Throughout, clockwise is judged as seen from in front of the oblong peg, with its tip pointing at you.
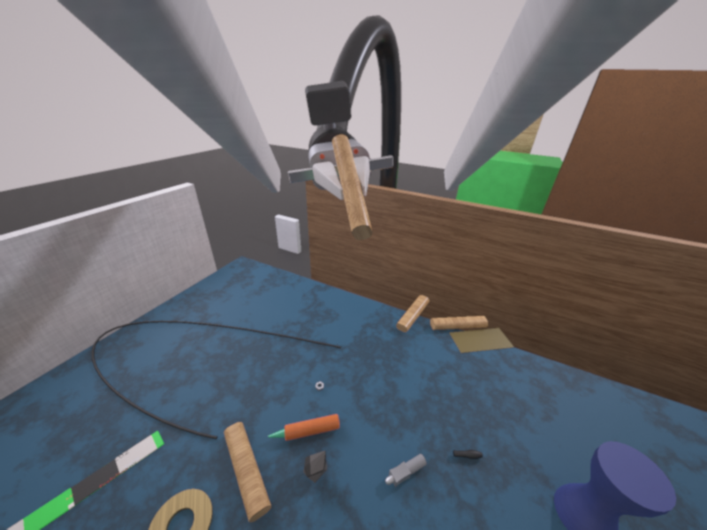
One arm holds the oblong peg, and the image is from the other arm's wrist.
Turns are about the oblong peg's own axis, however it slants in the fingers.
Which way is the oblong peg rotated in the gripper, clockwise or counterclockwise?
Counterclockwise
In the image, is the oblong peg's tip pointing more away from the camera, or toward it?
Toward
